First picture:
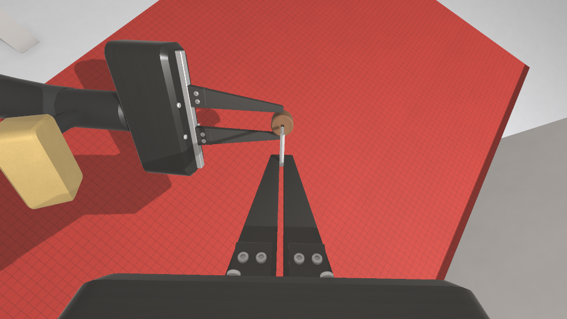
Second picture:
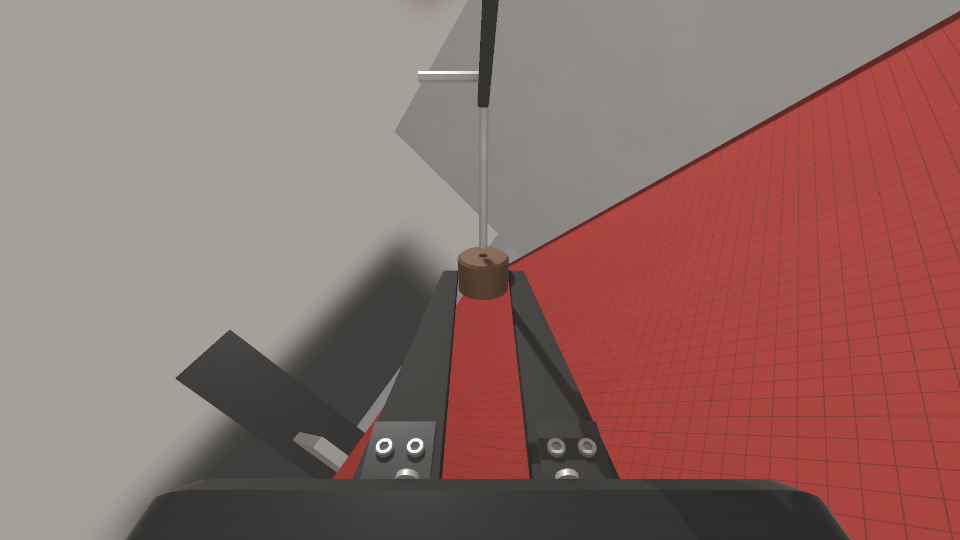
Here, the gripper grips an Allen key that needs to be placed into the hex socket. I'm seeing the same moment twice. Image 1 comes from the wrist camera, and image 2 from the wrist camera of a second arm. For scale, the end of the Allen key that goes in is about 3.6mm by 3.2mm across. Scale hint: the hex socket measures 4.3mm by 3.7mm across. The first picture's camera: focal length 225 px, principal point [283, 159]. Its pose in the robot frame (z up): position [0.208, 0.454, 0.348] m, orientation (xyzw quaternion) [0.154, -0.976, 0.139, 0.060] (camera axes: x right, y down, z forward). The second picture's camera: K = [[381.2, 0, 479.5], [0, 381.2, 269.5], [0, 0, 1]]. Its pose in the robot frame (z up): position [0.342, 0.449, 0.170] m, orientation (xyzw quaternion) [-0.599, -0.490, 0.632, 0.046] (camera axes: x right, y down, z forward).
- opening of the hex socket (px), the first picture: [282, 126]
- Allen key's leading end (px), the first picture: [282, 127]
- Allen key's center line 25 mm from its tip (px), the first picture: [281, 138]
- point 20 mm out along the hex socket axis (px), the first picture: [282, 134]
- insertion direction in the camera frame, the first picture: [0.00, -0.51, 0.86]
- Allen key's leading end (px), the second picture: [483, 247]
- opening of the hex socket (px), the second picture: [483, 255]
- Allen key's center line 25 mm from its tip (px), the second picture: [483, 191]
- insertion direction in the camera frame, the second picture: [0.00, 0.89, 0.46]
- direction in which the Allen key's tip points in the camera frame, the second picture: [0.00, 0.89, 0.46]
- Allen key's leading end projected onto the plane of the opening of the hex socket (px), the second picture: [483, 255]
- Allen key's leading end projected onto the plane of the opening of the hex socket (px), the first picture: [282, 126]

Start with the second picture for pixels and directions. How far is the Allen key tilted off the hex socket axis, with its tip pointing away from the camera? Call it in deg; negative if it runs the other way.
0

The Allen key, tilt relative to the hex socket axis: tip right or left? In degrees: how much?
0°

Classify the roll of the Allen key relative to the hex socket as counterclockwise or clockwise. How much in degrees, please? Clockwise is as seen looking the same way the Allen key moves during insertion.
Hard to tell from this view: somewhere between 17° clockwise and 39° counterclockwise. I'd look again from closer, or from another side.
